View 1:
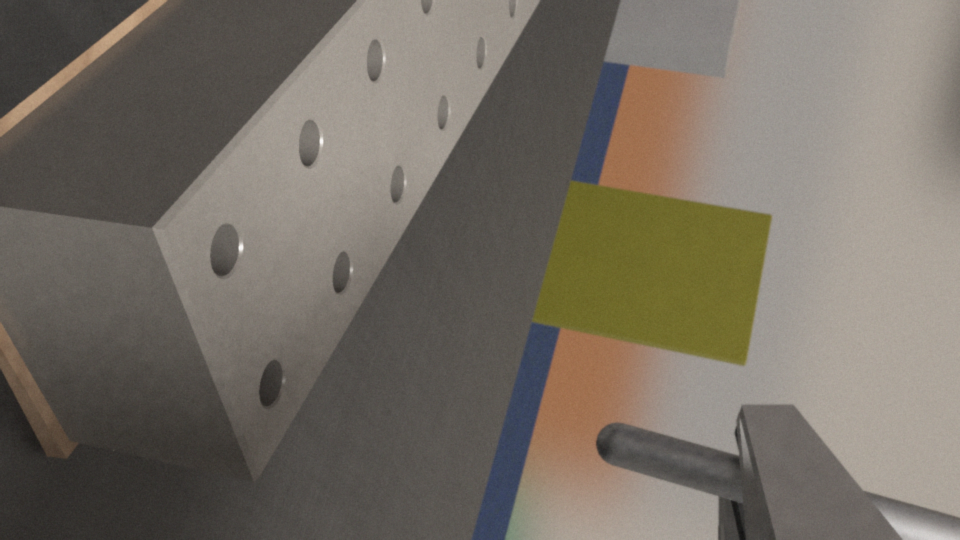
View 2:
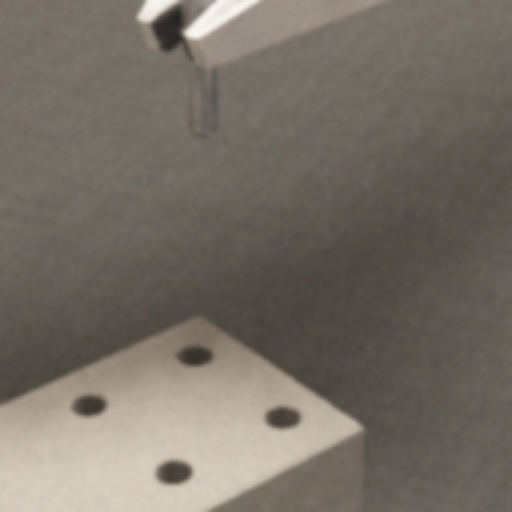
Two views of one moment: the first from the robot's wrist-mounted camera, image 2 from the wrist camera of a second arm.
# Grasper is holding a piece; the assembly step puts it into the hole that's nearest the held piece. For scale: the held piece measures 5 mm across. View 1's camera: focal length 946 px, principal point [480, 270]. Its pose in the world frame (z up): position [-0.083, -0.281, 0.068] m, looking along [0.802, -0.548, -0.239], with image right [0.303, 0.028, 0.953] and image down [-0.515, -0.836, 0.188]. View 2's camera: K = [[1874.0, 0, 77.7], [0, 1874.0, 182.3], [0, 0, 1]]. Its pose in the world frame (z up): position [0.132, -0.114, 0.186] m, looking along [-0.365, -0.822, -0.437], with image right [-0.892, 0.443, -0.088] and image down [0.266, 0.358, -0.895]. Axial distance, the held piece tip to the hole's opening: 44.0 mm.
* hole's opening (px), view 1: [272, 383]
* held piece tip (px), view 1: [597, 438]
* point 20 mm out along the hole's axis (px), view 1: [412, 409]
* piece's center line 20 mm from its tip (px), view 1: [770, 487]
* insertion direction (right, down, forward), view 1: [-0.95, -0.13, 0.29]
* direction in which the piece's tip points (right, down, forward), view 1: [-0.94, -0.23, 0.24]
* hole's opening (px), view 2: [194, 355]
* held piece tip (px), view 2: [204, 136]
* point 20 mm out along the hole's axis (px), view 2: [193, 257]
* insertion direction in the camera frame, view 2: [0.04, 0.87, 0.49]
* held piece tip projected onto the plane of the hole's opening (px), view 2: [207, 359]
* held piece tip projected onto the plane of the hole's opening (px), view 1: [265, 376]
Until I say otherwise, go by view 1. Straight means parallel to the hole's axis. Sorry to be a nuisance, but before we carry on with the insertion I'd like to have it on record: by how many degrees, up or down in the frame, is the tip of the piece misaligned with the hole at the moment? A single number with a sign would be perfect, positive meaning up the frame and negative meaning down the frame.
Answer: +5°
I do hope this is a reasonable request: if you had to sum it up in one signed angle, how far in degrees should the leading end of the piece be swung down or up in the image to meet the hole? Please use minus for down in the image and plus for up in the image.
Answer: -5°
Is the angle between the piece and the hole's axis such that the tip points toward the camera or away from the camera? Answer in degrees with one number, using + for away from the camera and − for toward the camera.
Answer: -3
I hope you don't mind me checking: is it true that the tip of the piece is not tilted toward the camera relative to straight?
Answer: No
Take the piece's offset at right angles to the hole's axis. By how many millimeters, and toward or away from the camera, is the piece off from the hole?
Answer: 2.4 mm toward the camera.
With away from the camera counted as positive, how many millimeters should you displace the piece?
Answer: 2.4 mm
